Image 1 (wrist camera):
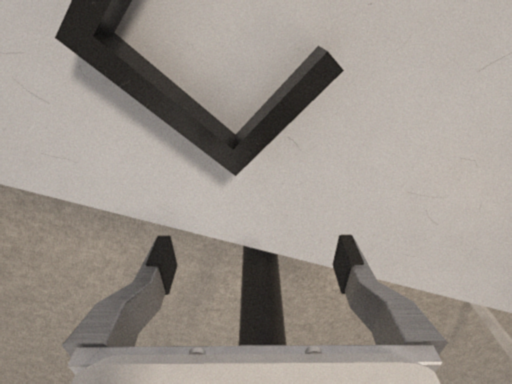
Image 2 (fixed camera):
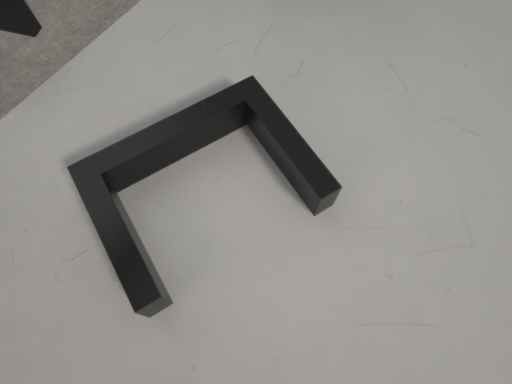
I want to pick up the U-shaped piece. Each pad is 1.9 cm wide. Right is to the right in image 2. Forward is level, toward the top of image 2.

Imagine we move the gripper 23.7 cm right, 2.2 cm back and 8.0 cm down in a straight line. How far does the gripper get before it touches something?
All the way
